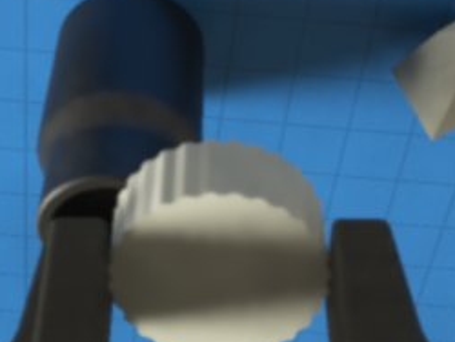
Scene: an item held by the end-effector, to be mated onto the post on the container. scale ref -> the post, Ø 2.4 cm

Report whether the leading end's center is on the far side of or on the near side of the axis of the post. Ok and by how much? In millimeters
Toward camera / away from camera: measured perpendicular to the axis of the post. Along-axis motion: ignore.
near side, 13 mm

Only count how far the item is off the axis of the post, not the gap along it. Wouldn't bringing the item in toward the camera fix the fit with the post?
No

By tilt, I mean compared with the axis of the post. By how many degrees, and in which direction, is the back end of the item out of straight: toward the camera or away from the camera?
6°, toward the camera

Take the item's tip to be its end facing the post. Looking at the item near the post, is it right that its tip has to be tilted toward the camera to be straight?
Yes

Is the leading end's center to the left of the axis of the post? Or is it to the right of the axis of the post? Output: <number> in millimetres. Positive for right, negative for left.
16

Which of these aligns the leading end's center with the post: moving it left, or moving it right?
left
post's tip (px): (111,231)
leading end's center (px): (219,223)
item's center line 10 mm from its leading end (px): (219,271)
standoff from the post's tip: 10 mm
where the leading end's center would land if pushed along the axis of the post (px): (219,176)
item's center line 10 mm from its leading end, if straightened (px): (219,277)
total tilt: 6 deg
